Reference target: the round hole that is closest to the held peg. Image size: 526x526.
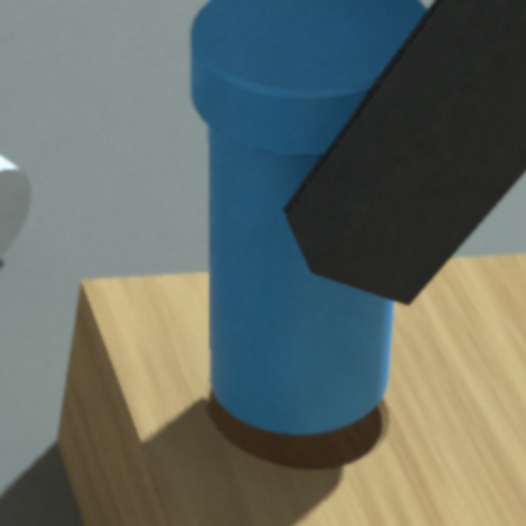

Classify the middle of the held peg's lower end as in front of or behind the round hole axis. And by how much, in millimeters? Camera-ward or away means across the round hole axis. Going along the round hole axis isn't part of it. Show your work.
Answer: Tip at [297, 384], round hole at [296, 406]
Gap along the axis ≈ 4.7 mm
Pushed straight in, it lands at [289, 418]
Its miss has a component of 12.9 px toward the viewer
Scale that way ≈ 5.95 px/mm
Offset = 12.9 / 5.95 = 2.2 mm
Answer: 2.2 mm in front

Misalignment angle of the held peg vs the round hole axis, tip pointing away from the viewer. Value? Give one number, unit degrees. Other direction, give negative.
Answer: 4
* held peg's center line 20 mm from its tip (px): [303, 232]
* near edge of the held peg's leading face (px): [285, 434]
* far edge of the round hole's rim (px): [309, 354]
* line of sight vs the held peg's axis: 48°
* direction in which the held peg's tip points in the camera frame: [0.12, 0.70, 0.71]
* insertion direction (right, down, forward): [-0.05, 0.71, 0.70]
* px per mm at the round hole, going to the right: 9.4
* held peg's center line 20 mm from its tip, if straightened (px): [337, 230]
